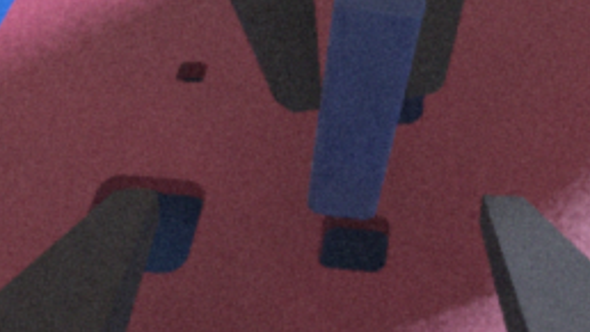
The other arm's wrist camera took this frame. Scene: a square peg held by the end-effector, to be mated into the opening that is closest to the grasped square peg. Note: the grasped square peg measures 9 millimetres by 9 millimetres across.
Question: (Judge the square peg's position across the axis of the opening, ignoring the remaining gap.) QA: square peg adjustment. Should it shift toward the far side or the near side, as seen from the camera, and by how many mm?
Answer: Near side, 2.6 mm
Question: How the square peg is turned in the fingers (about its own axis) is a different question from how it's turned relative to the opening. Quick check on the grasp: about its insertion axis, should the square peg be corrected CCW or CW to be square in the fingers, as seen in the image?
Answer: CCW
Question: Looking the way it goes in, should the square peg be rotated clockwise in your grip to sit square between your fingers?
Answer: No
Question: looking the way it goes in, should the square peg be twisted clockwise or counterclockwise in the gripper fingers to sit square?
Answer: counterclockwise
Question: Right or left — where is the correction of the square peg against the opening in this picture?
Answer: Right
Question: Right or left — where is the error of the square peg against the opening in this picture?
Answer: Left
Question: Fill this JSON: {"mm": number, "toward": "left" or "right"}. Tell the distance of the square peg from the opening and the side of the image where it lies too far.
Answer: {"mm": 1.3, "toward": "left"}
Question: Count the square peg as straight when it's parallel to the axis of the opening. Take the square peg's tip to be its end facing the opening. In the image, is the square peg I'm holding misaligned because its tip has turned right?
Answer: No
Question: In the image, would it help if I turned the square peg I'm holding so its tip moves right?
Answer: Yes
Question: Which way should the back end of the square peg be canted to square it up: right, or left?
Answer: It should be canted left.
